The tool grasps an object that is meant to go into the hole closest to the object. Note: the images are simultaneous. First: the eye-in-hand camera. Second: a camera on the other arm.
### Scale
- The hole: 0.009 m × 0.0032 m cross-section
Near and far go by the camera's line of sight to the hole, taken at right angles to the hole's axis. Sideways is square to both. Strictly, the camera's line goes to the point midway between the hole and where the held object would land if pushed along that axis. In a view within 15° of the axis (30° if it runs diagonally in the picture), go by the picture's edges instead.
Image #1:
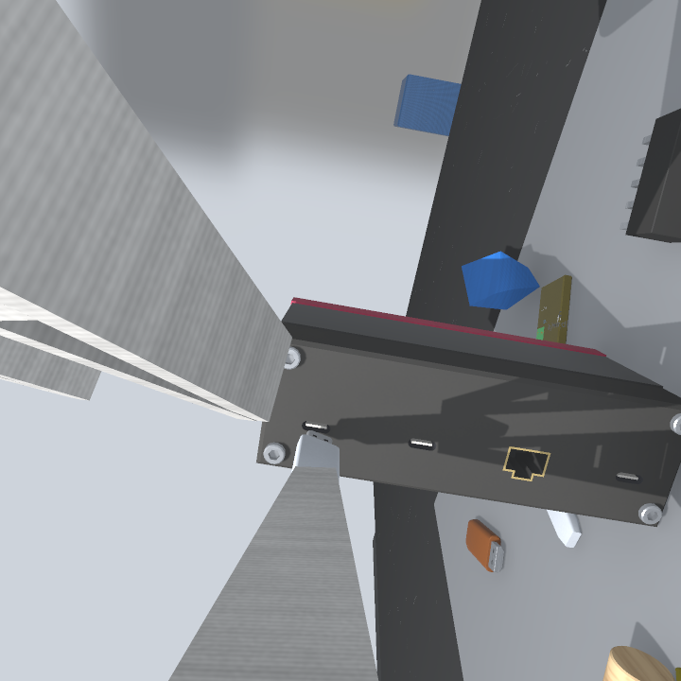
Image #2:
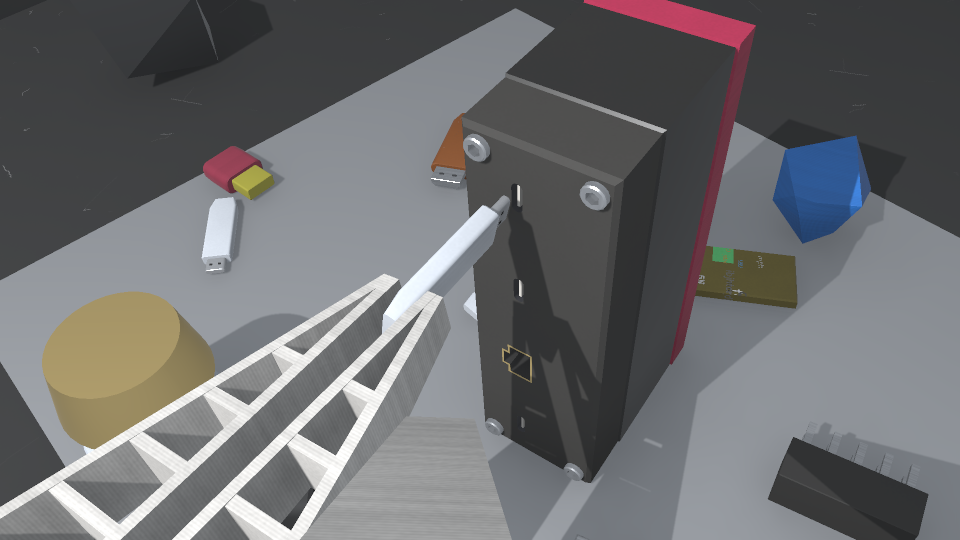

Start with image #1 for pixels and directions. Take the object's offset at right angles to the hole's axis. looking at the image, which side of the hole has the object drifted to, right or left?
right
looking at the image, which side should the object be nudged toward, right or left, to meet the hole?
left
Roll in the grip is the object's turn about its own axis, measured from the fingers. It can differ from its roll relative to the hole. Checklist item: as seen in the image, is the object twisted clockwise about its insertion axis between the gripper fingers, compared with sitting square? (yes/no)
Yes
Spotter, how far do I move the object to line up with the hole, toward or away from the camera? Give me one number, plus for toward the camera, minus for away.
+1.8 mm
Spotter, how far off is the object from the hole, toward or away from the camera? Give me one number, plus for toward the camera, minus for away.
-1.8 mm
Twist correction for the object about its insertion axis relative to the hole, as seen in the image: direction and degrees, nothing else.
counterclockwise 13°
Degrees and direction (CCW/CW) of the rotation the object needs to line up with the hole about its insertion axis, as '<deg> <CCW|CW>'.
13 CCW
